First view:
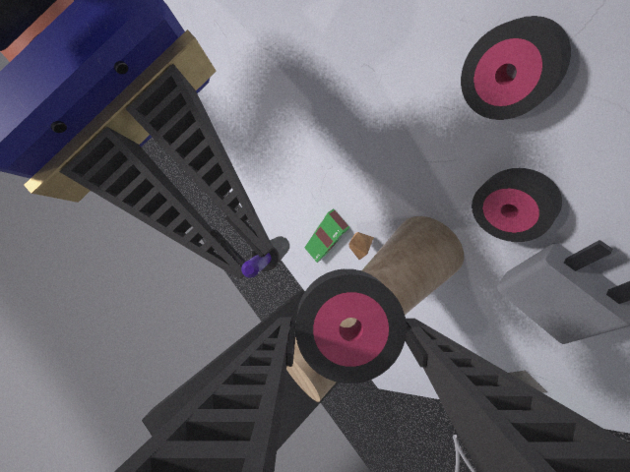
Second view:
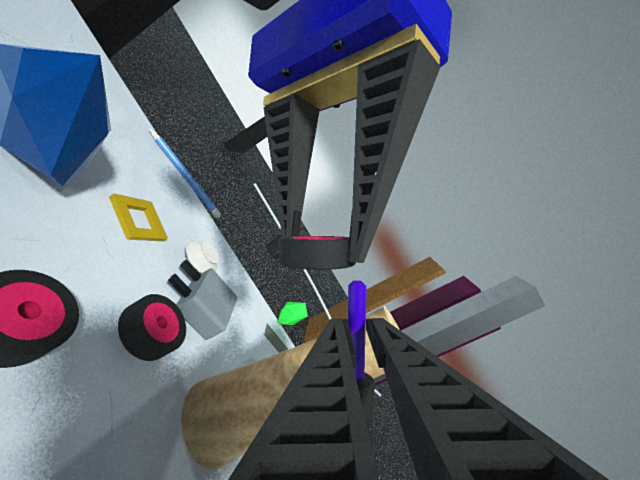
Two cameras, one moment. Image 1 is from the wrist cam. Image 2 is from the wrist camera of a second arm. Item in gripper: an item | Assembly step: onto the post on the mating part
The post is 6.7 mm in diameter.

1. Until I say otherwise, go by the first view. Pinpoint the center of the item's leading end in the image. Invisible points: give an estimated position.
(346, 317)
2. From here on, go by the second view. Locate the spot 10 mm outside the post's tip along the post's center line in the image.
(357, 254)
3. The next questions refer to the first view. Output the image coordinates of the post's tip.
(249, 269)
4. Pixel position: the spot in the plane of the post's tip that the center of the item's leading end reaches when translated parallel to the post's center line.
(346, 316)
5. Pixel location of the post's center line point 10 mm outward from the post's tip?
(243, 274)
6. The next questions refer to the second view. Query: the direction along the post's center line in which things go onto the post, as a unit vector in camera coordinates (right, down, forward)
[-0.01, 1.00, 0.07]
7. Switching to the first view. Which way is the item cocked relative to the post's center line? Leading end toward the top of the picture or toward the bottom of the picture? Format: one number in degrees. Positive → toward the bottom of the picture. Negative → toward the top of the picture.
0
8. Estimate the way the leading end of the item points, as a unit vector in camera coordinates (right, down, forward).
[-0.01, -0.05, 1.00]
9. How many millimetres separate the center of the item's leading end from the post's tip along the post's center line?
0.7 mm
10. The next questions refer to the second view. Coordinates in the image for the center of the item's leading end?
(317, 263)
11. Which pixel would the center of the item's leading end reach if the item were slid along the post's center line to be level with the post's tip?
(317, 265)
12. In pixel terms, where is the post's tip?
(357, 281)
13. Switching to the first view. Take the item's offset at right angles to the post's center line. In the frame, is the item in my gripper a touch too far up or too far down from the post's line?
down
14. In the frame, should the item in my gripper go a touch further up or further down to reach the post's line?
up
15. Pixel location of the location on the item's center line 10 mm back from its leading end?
(349, 326)
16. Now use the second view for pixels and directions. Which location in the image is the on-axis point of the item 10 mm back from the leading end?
(318, 243)
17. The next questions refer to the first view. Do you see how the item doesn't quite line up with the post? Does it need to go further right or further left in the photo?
It needs to go further left.
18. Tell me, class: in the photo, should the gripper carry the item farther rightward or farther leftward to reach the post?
It should carry it farther leftward.
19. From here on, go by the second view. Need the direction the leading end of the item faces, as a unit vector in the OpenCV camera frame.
[-0.01, 1.00, 0.07]
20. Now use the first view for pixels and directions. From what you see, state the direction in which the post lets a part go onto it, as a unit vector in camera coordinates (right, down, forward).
[-0.01, -0.05, 1.00]
